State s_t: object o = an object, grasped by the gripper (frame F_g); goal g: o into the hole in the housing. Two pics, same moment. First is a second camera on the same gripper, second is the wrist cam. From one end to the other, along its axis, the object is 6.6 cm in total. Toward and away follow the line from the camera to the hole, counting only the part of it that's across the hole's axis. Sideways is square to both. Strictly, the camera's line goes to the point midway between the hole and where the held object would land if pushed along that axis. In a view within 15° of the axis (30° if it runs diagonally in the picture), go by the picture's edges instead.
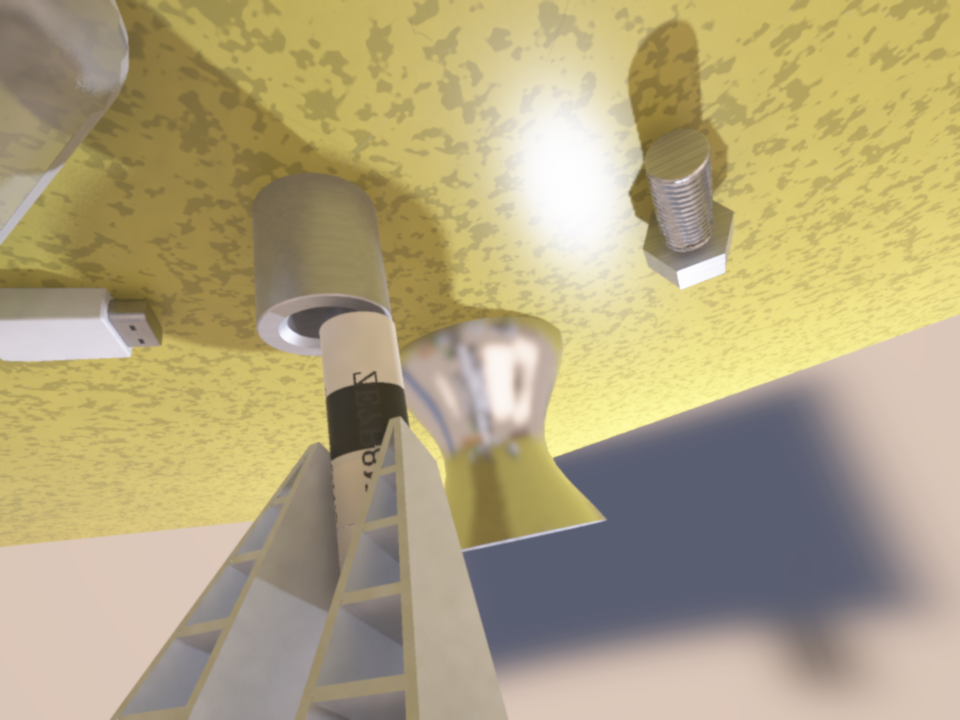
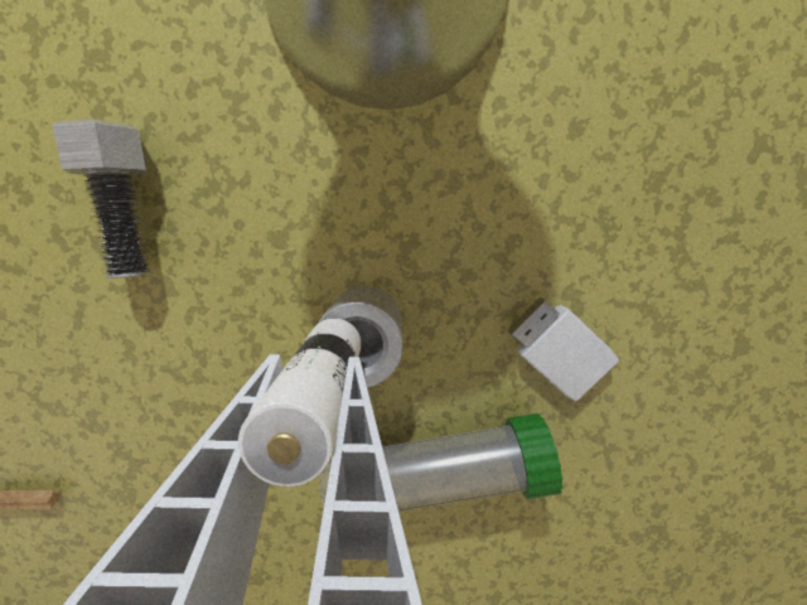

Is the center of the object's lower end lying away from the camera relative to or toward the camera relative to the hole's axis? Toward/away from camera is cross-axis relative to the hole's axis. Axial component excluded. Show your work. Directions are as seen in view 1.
View 1: tip at (357, 328), hole at (327, 329)
View 2: tip at (335, 343), hole at (357, 346)
Let g be the gap along the axis, d the offset away from view 1's camera, and s the offset to the right in view 1
s ≈ 7.4 mm
In view 1 it looks 0.4 mm out along the axis: 0.89 g + 0.46 d - 0.02 s = 0.4
In view 2 it looks 0.9 mm out along the axis: 0.33 g - 0.9 d - 0.29 s = 0.9
Solving: g = 2.0 mm, d = -2.7 mm
Final answer: Toward
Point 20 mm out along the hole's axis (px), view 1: (334, 403)
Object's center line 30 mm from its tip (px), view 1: (371, 445)
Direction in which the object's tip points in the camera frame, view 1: [-0.20, -0.91, 0.36]
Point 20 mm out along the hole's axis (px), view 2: (351, 367)
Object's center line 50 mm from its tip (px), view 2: (302, 410)
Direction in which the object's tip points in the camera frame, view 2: [-0.02, -0.21, 0.98]
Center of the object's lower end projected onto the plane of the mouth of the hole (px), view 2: (335, 341)
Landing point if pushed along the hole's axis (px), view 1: (356, 321)
